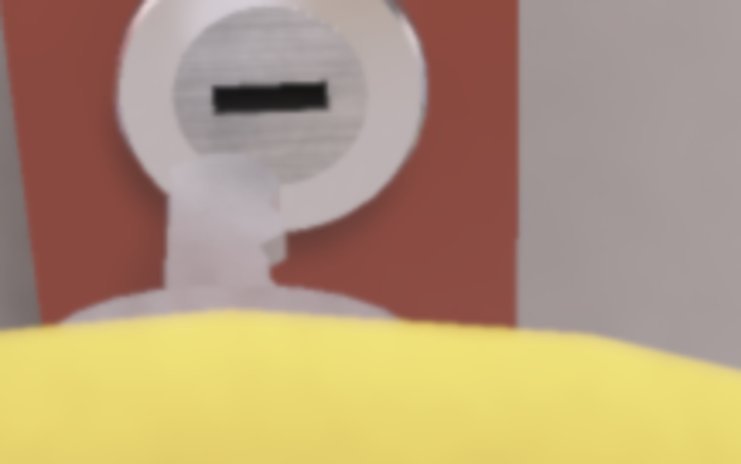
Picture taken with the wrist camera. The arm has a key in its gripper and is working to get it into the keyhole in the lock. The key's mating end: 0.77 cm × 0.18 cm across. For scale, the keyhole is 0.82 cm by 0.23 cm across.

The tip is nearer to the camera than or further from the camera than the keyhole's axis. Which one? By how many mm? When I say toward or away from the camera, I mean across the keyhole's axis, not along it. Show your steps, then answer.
Tip at [227, 166], keyhole at [270, 97]
Gap along the axis ≈ 2.7 mm
Pushed straight in, it lands at [228, 148]
Its miss has a component of 53.8 px further from the camera
Scale that way ≈ 12.88 px/mm
Offset = 53.8 / 12.88 = 4.2 mm
=> 4.2 mm further
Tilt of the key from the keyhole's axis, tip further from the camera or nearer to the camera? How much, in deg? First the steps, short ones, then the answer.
If it were straight, the key would be seen about 27° from end-on
It's seen about 18° from end-on
Its rear end leans 27 - 18 = 9° nearer to the camera, so its tip points further from the camera
=> 9 deg further
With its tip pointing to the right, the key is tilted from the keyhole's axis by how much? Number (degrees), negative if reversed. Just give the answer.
-2
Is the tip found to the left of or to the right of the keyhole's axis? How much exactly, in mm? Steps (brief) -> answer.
Tip at [227, 166], keyhole at [270, 97]
Gap along the axis ≈ 2.7 mm
Pushed straight in, it lands at [228, 148]
Its miss has a component of 37.7 px to the left
Scale that way ≈ 14.13 px/mm
Offset = 37.7 / 14.13 = 2.7 mm
=> 2.7 mm left
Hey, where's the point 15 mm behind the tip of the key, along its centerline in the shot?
[228, 238]
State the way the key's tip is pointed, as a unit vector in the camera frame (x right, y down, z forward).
[-0.02, -0.45, 0.89]
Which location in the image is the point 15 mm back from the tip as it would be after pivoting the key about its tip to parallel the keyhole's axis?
[218, 271]
